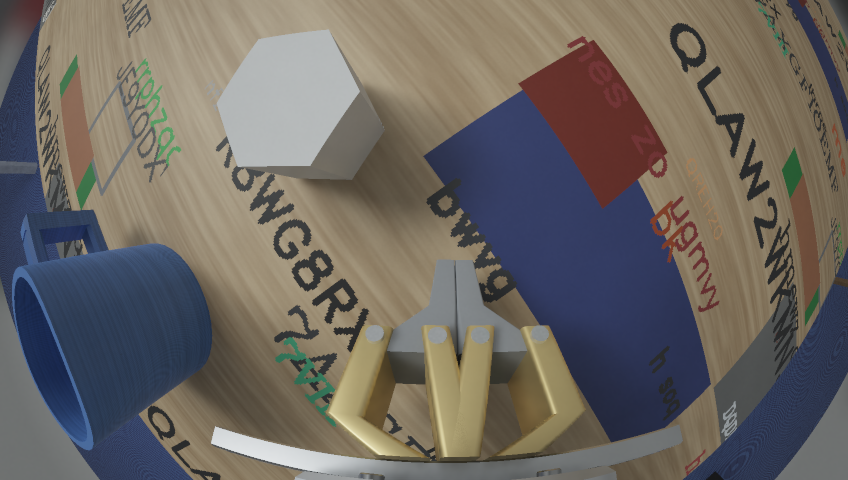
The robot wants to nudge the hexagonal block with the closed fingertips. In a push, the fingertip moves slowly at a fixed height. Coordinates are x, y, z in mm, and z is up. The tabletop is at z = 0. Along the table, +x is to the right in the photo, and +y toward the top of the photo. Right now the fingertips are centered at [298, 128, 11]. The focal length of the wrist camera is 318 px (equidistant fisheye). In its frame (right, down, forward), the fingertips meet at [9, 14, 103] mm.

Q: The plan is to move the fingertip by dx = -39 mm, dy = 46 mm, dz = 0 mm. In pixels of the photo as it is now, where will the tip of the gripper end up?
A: [335, 144]

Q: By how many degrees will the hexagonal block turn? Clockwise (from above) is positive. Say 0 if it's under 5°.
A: 0
